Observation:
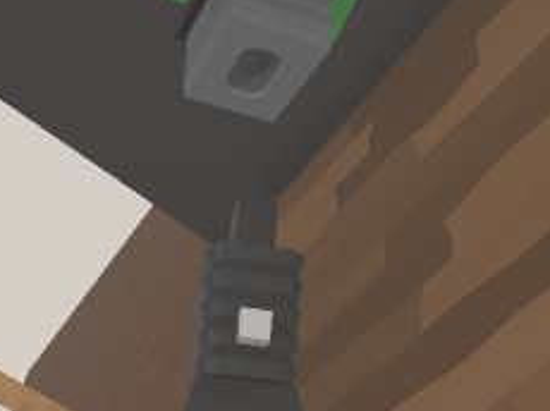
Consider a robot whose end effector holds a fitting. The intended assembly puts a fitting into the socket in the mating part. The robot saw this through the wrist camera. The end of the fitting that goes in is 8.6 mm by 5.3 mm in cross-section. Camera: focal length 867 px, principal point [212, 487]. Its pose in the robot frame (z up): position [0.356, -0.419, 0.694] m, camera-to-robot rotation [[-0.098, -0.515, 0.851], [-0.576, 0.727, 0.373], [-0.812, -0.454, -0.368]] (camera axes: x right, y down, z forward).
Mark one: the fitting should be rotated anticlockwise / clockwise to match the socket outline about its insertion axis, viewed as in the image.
clockwise

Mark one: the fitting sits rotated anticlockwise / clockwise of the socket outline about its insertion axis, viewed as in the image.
anticlockwise

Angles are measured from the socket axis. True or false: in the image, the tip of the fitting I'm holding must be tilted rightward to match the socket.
False

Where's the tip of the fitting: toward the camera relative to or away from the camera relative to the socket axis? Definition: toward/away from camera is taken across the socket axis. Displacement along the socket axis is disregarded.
toward

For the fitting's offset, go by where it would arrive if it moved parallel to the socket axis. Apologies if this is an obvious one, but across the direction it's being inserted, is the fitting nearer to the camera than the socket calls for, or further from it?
nearer

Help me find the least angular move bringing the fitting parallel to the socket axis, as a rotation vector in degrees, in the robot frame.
[-2, -1, 0]

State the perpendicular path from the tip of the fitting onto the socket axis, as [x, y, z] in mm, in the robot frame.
[1.2, 1.2, 0.1]

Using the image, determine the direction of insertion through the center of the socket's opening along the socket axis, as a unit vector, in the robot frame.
[0.67, -0.67, 0.33]

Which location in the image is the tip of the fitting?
[254, 212]

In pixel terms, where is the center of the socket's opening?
[253, 74]

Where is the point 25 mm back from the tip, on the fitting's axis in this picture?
[239, 395]

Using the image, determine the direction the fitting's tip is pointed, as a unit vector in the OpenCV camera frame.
[0.08, -0.97, 0.21]

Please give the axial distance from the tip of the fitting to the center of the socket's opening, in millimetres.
21.2 mm

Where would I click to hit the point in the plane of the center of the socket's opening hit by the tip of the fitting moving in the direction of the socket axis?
[260, 67]
